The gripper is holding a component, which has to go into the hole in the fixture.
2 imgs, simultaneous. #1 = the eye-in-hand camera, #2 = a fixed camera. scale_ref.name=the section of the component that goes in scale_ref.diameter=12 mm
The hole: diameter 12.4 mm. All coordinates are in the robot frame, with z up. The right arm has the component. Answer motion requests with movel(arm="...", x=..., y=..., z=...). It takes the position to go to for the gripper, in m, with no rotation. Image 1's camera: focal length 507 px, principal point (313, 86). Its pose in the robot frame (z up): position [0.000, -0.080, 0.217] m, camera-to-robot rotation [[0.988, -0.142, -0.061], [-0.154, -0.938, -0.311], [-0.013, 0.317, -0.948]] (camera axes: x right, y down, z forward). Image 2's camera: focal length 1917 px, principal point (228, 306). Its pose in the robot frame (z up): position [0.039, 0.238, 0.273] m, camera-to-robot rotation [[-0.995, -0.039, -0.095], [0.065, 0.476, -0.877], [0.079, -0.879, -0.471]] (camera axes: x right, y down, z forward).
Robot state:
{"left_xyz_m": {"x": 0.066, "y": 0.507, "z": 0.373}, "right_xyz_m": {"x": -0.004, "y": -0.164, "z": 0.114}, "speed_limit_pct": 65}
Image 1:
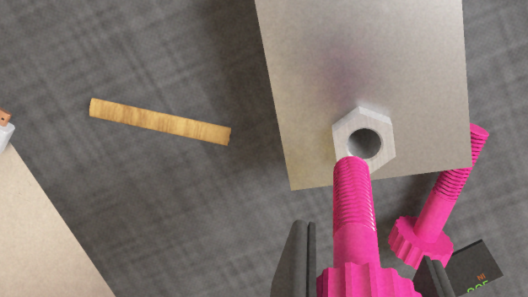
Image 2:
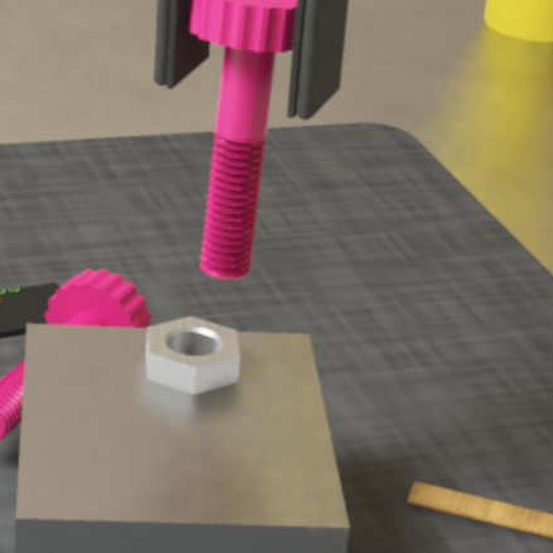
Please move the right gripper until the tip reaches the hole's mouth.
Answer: movel(arm="right", x=0.002, y=-0.165, z=0.094)

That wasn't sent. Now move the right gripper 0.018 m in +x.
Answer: movel(arm="right", x=0.014, y=-0.164, z=0.114)
